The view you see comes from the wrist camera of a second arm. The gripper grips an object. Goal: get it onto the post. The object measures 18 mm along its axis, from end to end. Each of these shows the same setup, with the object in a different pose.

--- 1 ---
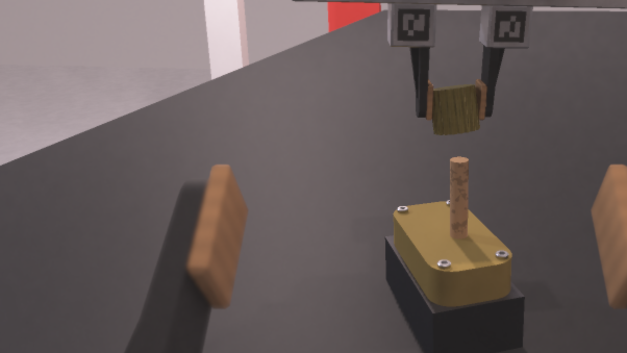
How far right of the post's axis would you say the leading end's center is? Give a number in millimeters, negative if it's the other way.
-1.1
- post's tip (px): (459, 159)
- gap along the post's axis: 13.2 mm

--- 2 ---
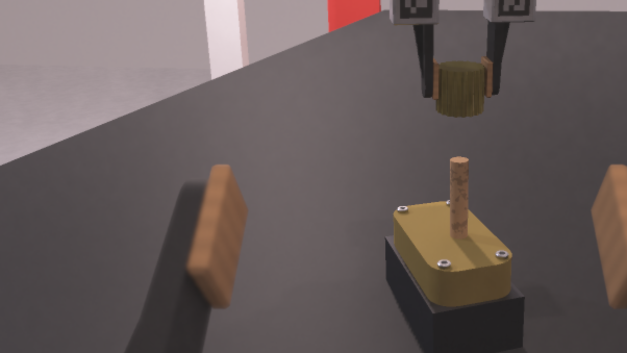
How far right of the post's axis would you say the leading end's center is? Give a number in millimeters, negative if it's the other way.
0.0
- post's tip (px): (459, 159)
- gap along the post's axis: 22.9 mm

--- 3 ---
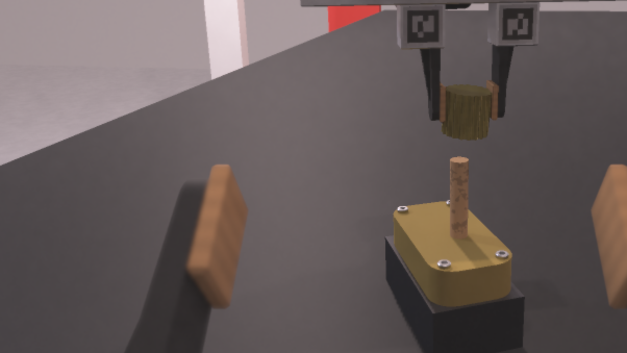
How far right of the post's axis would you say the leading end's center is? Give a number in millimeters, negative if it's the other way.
2.0
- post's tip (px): (459, 159)
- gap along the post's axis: 12.6 mm

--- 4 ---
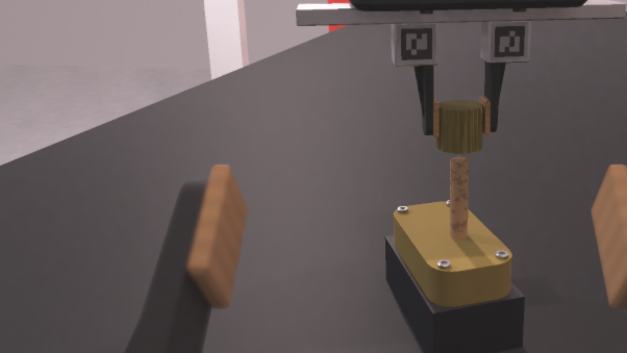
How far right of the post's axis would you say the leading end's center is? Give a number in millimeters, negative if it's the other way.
0.0
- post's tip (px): (459, 159)
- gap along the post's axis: 5.5 mm

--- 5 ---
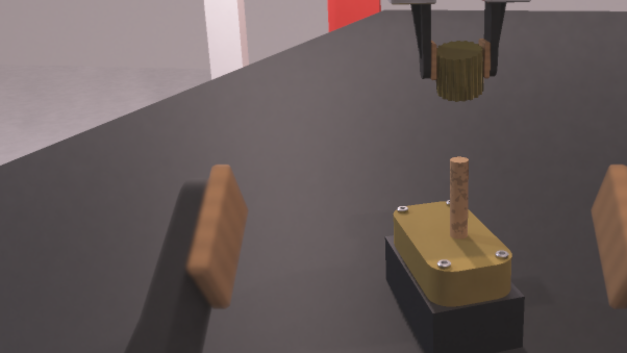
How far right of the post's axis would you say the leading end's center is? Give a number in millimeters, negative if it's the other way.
0.1
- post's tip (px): (459, 159)
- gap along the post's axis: 29.3 mm

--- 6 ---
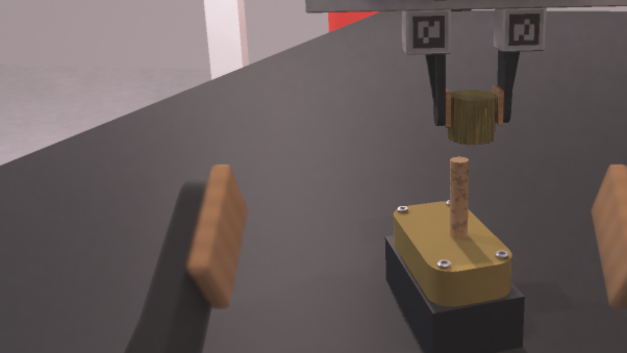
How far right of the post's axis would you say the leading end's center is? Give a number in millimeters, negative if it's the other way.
4.6
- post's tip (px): (459, 159)
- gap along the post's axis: 10.8 mm

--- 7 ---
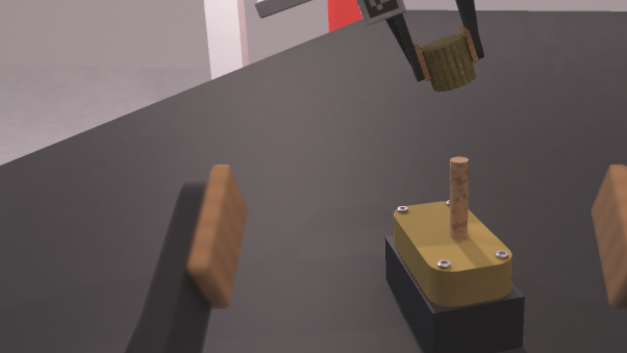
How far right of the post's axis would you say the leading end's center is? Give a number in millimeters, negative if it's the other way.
-2.2
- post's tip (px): (459, 159)
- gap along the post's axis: 30.6 mm

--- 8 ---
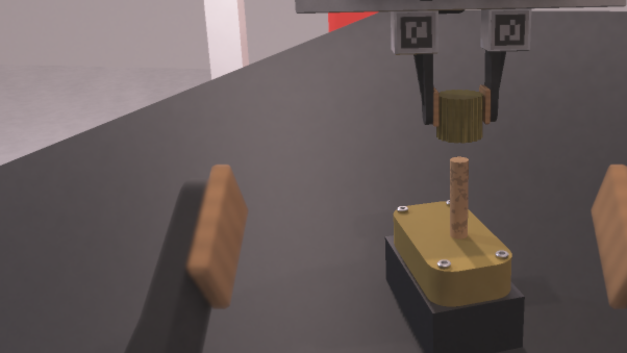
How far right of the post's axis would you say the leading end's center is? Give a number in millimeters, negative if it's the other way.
0.0
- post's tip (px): (459, 159)
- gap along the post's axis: 10.0 mm
